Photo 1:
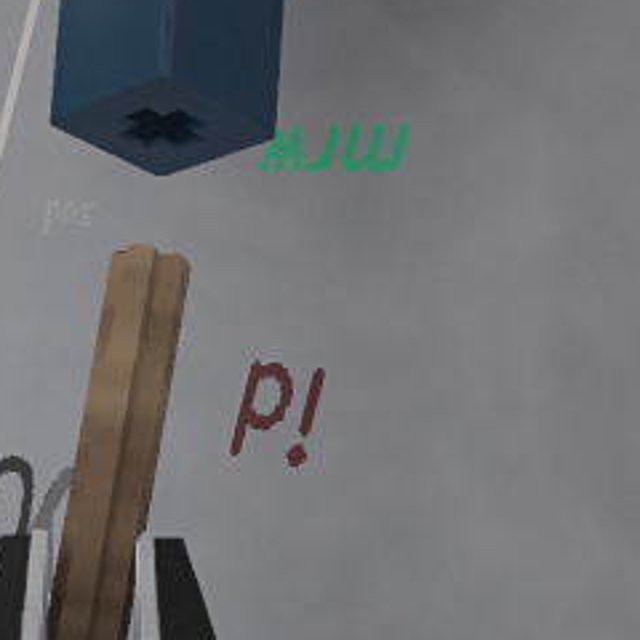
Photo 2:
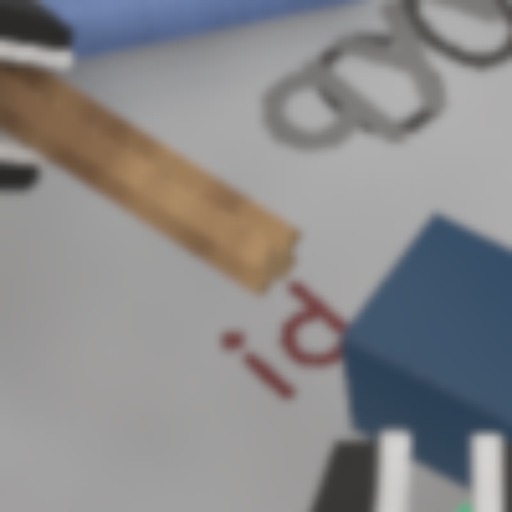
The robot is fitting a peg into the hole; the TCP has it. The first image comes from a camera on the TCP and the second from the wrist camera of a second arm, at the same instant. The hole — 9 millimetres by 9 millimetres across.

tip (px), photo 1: (152,255)
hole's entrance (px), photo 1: (162,129)
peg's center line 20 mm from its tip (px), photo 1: (121,432)
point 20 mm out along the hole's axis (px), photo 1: (149,303)
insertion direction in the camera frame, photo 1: [0.08, -0.99, 0.15]
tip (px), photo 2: (280,263)
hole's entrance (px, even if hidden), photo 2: (394,322)
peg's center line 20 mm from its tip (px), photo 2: (135,170)
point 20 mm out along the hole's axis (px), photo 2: (236,243)
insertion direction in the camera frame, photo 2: [0.85, 0.45, -0.29]
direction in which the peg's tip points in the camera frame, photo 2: [0.80, 0.53, -0.28]
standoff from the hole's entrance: 14.5 mm
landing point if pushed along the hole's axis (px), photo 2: (395,322)
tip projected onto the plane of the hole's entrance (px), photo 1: (161,130)

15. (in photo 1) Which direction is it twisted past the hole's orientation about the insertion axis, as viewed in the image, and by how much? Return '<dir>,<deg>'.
clockwise,28

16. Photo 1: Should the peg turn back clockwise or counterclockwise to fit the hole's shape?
counterclockwise

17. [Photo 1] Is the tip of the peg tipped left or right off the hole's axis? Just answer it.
right

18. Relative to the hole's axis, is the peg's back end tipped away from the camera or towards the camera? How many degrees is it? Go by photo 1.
1 degree away

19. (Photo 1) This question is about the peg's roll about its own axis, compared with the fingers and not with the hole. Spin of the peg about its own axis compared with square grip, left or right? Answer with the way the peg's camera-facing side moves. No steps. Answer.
left
